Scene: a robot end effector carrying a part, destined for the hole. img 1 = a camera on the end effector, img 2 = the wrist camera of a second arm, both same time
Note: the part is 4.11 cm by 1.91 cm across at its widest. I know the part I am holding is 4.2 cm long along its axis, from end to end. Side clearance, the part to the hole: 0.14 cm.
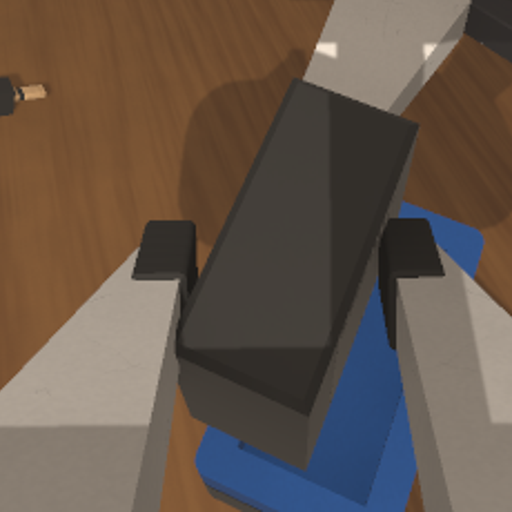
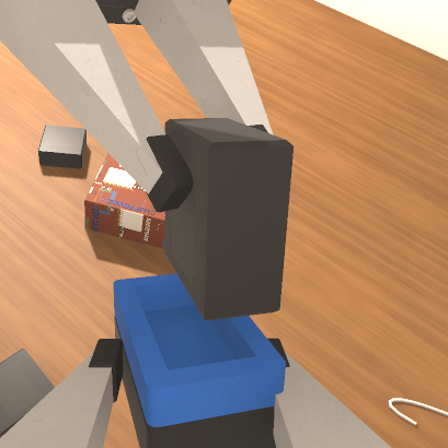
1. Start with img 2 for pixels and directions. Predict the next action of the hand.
Move the part 7.4 mm left and 4.2 mm closer to the camera. Then push it straight in.

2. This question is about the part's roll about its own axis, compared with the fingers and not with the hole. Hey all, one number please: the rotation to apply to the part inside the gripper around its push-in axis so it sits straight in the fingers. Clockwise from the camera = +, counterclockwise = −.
-24°
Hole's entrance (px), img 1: (347, 343)
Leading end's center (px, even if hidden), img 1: (299, 318)
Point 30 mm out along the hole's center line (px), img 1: (356, 289)
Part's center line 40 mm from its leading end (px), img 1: (300, 232)
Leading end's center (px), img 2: (215, 281)
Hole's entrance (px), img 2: (187, 316)
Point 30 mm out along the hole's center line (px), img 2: (189, 212)
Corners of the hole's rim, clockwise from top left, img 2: (133, 286), (201, 278), (256, 356), (167, 370)
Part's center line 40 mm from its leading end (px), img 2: (220, 136)
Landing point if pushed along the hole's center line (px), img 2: (213, 310)
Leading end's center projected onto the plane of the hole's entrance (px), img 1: (298, 333)
